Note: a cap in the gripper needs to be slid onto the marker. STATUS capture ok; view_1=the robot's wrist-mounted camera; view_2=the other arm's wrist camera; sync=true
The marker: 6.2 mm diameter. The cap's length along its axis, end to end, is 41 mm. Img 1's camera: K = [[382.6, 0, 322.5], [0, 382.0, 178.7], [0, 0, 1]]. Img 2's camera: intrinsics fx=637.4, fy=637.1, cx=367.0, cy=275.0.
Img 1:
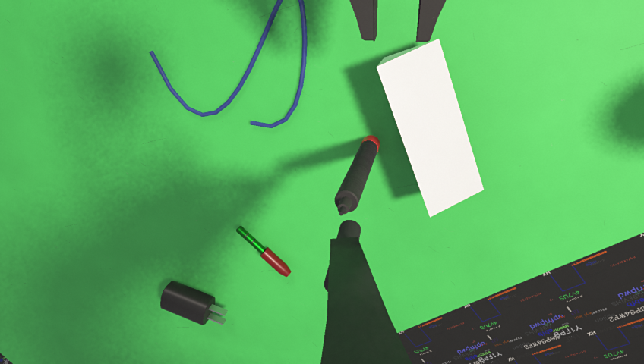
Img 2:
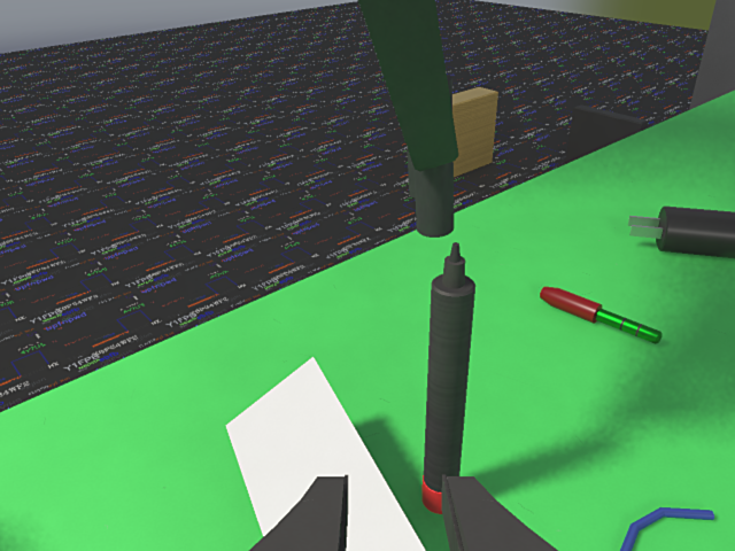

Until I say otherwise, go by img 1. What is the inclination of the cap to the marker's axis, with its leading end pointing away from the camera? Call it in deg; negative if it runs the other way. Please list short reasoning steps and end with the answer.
If it were straight, the cap would be seen about 34° from end-on
It's seen about 33° from end-on
Its back end leans 34 - 33 = 1° closer to the camera, so its leading end points farther from the camera
Final answer: +1
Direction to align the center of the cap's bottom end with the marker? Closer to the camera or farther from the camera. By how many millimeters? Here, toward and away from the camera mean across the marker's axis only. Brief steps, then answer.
Img 1: leading end at (350, 228), marker at (340, 214)
Img 2: leading end at (435, 229), marker at (455, 243)
Let g be the gap along the axis, d the offset away from img 1's camera, and s the offset to the right in img 1
s ≈ 6.6 mm
In img 1 it looks 4.6 mm out along the axis: 0.53 g + 0.85 d - 0.03 s = 4.6
In img 2 it looks 3.7 mm out along the axis: 0.88 g + 0.47 d + 0.07 s = 3.7
Solving: g = 1.0 mm, d = 5.0 mm
Final answer: 5.0 mm closer
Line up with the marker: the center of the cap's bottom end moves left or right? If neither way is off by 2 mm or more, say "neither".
left
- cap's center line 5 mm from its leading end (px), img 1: (348, 234)
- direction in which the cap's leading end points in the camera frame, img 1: [0.19, -0.42, 0.89]
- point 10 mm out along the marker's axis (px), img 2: (458, 209)
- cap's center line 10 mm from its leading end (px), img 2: (434, 195)
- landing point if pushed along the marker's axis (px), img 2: (435, 232)
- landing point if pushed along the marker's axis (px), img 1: (350, 227)
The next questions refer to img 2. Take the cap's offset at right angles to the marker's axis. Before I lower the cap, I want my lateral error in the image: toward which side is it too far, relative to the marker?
The left.
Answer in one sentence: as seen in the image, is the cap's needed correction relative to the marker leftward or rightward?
Its needed correction is rightward.
